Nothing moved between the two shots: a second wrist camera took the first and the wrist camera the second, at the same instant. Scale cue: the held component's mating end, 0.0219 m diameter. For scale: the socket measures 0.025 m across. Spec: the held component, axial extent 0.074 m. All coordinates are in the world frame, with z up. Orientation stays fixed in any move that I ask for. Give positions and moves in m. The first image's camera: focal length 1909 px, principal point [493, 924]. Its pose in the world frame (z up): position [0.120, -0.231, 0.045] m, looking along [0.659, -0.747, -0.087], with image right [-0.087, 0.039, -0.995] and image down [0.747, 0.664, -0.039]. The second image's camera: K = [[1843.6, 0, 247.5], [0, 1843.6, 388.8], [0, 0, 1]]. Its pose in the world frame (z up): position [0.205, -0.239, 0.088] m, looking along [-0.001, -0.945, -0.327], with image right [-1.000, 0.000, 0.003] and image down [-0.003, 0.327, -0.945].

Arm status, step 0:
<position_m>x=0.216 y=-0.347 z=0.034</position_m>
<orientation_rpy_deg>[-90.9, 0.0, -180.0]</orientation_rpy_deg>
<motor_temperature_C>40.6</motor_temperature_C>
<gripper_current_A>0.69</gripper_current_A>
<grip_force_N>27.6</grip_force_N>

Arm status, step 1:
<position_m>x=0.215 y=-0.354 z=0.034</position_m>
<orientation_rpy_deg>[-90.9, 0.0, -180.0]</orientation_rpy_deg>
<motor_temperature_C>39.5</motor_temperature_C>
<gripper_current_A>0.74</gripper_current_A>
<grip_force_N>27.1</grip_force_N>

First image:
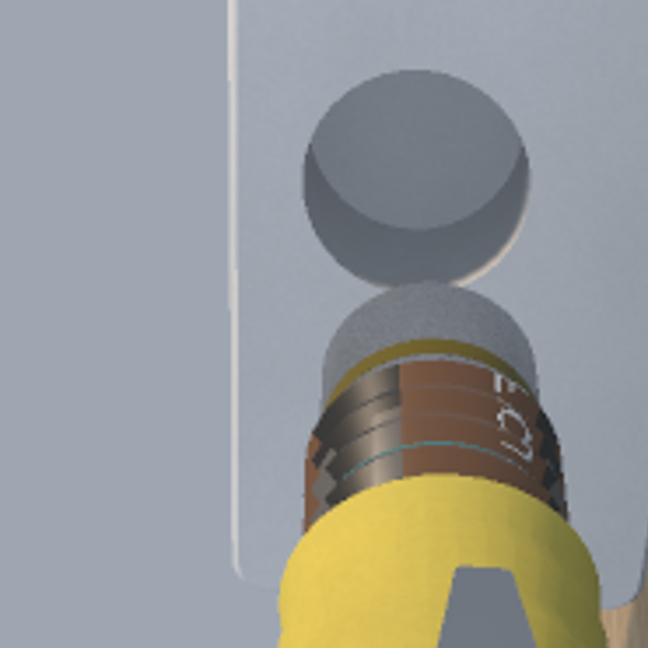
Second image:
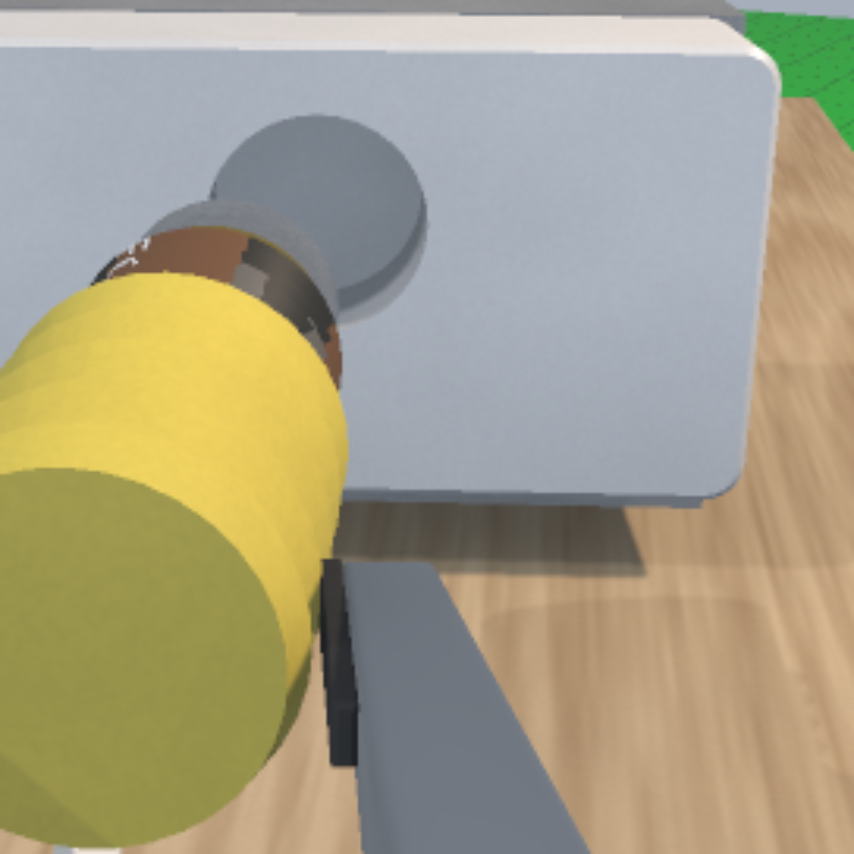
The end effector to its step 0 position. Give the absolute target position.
x=0.216 y=-0.347 z=0.034
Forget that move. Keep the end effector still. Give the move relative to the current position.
x=0.000 y=0.000 z=0.000
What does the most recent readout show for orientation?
[-90.9, 0.0, -180.0]
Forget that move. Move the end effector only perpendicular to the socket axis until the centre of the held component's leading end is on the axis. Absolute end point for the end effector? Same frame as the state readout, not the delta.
x=0.207 y=-0.354 z=0.036
